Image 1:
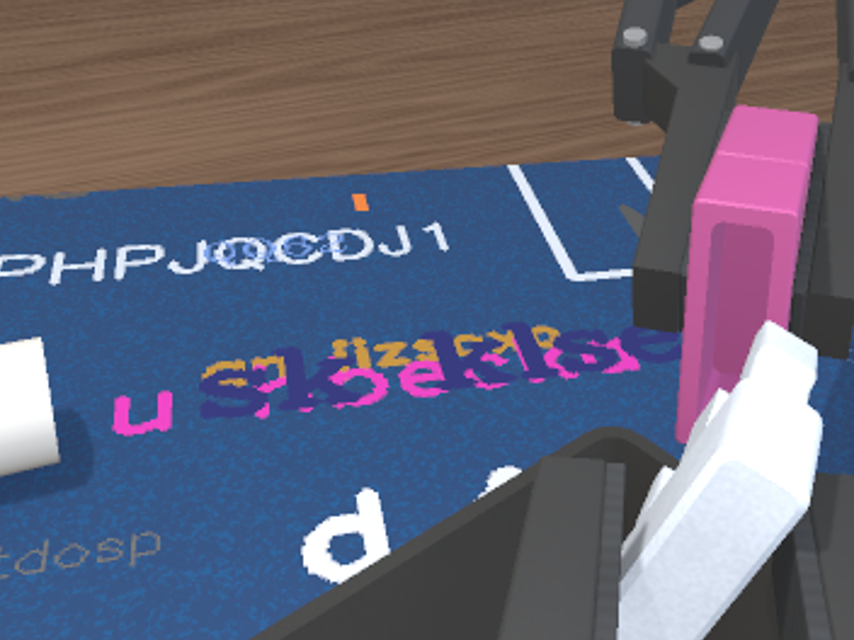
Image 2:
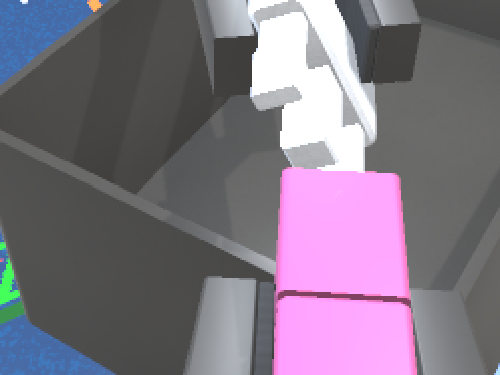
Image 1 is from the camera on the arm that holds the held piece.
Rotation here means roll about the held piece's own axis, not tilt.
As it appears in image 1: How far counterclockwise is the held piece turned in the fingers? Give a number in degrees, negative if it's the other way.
-25
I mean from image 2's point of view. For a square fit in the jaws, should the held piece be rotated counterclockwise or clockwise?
clockwise
